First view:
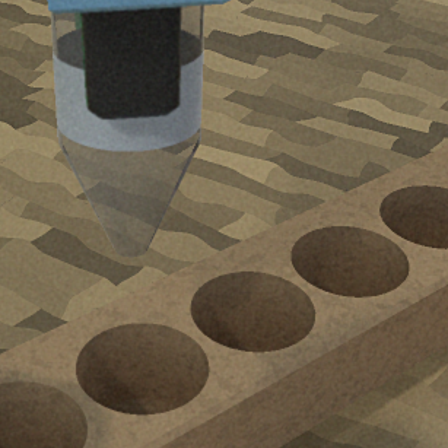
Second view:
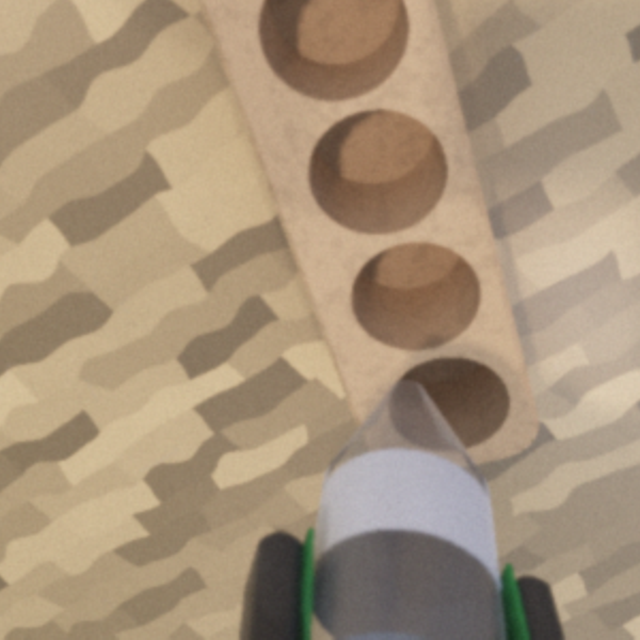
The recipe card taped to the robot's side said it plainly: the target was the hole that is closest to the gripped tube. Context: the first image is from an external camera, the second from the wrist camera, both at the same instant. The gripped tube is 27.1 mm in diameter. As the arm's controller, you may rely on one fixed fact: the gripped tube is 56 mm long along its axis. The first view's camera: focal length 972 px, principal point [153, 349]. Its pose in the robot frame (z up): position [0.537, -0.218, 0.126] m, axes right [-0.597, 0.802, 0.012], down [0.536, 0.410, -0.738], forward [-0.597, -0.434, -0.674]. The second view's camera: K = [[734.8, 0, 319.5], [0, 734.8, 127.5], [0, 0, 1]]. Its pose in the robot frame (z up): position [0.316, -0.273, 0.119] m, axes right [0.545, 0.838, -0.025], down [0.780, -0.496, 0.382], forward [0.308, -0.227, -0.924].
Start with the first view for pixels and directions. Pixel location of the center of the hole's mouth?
[142, 366]
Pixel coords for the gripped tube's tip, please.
[131, 248]
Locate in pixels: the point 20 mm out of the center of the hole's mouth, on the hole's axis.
[142, 297]
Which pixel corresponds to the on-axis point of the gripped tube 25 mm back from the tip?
[129, 135]
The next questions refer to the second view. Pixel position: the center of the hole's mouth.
[415, 298]
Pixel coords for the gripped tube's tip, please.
[407, 393]
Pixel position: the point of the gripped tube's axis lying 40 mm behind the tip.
[403, 587]
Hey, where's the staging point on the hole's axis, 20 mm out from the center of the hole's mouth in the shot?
[425, 356]
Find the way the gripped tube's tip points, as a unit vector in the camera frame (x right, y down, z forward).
[0.12, -0.36, 0.93]
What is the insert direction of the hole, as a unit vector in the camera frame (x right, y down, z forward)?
[0.02, -0.38, 0.92]
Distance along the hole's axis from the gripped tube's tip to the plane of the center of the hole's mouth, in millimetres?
30 mm
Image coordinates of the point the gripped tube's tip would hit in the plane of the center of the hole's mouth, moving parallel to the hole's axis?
[396, 301]
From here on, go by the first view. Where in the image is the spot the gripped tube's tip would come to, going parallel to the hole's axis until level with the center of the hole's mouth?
[131, 354]
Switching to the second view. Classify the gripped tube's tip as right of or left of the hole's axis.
left
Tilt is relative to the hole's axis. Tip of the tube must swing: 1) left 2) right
1
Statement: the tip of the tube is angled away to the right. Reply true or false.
true
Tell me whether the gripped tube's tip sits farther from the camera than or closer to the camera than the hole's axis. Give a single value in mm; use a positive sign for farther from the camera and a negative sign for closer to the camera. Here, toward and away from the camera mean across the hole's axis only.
0
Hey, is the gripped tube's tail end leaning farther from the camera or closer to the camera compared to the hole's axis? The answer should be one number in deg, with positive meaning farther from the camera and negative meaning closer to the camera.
-2
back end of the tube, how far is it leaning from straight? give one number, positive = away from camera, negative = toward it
-2°
